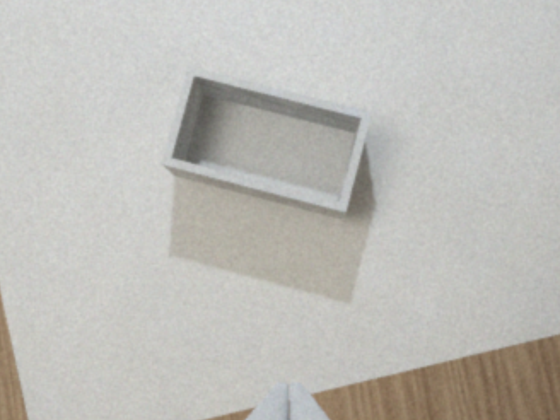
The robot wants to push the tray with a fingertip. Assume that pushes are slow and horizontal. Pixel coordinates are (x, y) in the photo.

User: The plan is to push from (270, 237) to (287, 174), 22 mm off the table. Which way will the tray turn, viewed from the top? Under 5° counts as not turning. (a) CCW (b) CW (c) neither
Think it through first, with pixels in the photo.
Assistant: In the photo, it goes mostly up.
The center of mass is at (267, 147).
The push's line passes right of the center of mass.
Pushing up, right of the center of mass, turns it counterclockwise.
Answer: a
